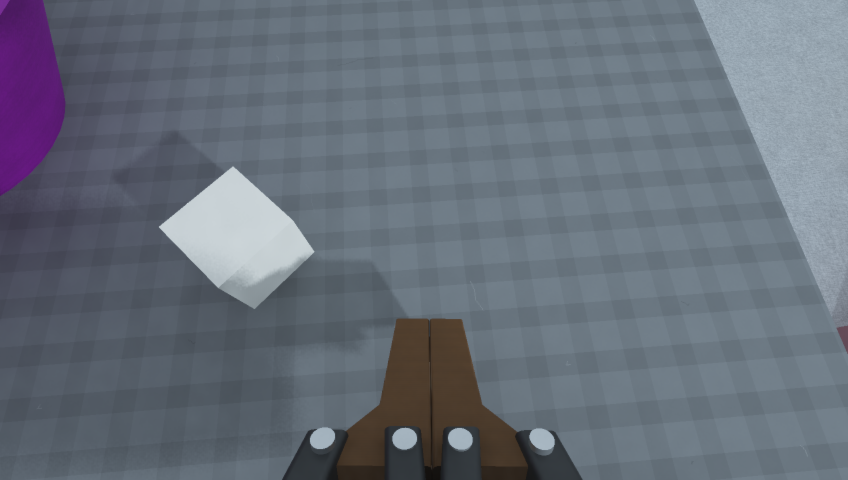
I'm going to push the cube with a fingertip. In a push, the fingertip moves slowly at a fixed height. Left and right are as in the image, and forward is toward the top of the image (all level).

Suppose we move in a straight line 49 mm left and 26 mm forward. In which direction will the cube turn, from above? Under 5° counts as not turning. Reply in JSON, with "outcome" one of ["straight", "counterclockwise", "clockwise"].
{"outcome": "straight"}
